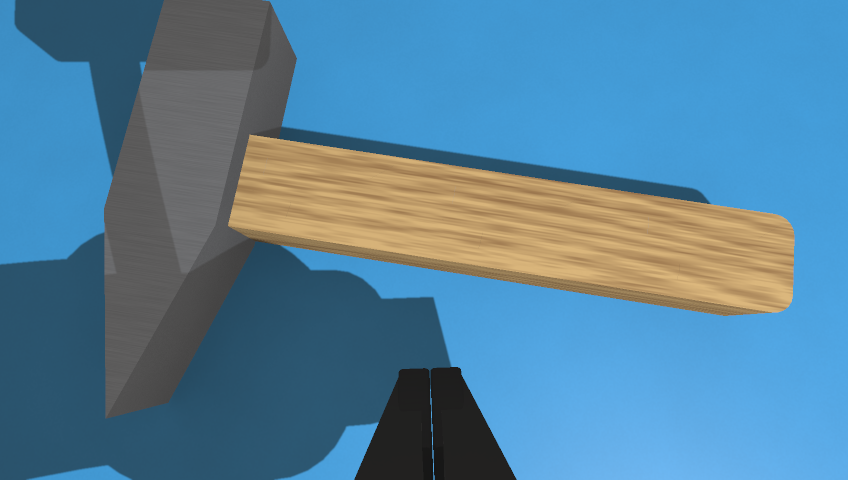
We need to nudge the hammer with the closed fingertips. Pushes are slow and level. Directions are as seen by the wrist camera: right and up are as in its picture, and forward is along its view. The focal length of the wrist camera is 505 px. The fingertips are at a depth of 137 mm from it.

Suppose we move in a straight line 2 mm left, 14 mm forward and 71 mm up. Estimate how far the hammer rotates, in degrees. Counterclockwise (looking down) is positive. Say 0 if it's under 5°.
31

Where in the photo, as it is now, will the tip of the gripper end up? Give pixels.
[424, 138]

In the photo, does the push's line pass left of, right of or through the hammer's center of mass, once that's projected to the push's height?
Right of it
